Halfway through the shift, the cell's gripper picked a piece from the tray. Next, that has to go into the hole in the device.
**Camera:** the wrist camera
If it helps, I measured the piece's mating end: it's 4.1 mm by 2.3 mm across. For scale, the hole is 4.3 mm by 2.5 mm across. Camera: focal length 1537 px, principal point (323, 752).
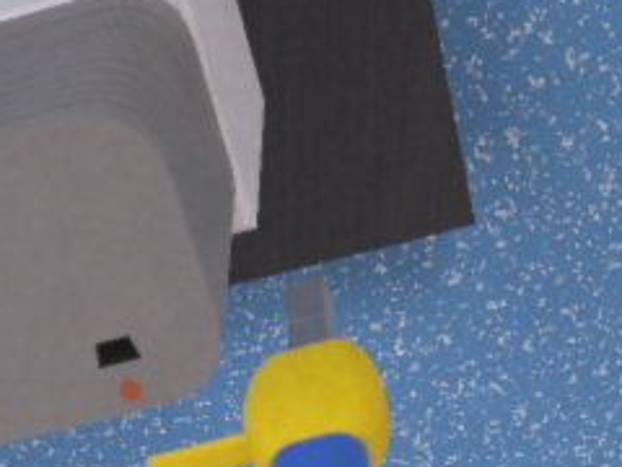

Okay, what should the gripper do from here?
Tilt the piece's tail end 2° to the left, pivoting on its leading end. Shift the piece 15.9 mm to the left and 14.1 mm away from the viewer. Then guide it straight in.
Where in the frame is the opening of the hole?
(116, 351)
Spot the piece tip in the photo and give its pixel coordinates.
(306, 291)
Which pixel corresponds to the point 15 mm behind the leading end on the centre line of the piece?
(313, 379)
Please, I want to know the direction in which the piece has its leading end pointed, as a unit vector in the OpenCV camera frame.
[-0.04, -0.67, 0.74]
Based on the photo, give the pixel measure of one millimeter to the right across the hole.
10.8
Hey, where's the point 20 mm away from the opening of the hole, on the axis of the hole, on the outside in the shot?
(93, 464)
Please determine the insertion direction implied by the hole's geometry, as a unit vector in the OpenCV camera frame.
[-0.01, -0.67, 0.75]
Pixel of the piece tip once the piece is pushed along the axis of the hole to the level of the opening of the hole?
(306, 231)
